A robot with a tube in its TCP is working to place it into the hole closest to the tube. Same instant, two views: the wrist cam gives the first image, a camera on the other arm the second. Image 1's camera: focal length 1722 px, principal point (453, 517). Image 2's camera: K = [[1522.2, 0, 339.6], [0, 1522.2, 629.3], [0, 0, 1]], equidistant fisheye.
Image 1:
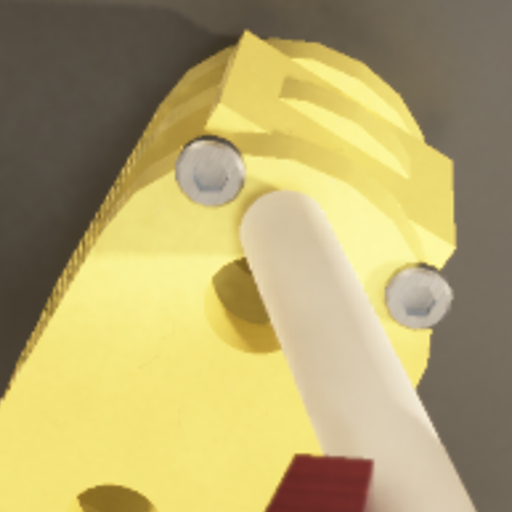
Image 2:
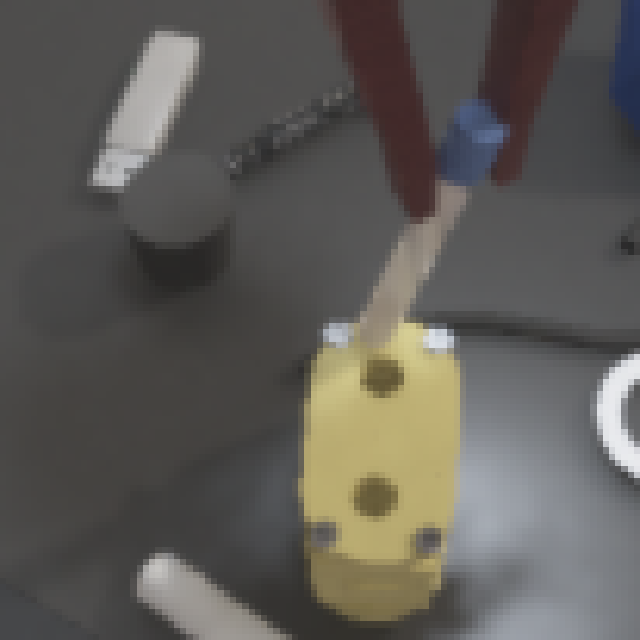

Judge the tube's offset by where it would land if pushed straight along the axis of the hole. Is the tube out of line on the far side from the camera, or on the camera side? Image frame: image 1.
On the camera side, 9 mm.
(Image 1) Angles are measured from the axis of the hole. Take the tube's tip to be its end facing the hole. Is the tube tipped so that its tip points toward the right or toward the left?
Its tip points toward the left.
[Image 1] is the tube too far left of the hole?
no
